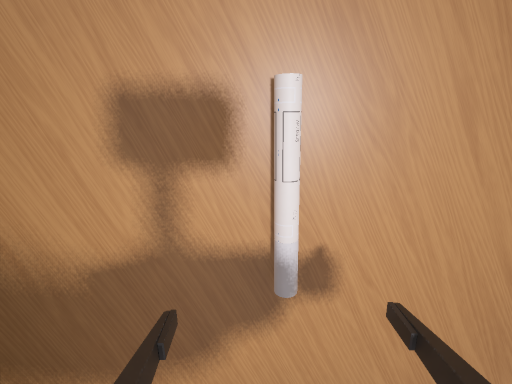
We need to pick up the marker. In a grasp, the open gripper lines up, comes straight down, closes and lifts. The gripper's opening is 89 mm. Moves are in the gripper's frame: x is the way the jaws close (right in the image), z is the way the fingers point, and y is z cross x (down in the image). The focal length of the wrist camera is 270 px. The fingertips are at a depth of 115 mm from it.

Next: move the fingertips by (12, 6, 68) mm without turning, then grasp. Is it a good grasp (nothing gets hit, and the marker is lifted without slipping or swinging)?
Yes

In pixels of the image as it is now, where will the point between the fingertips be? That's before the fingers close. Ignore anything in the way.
(288, 249)

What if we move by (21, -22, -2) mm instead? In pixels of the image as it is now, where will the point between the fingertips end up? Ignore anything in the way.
(334, 267)

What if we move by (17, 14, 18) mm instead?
(311, 309)

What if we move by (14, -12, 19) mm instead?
(307, 262)

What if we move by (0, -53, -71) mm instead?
(353, 349)
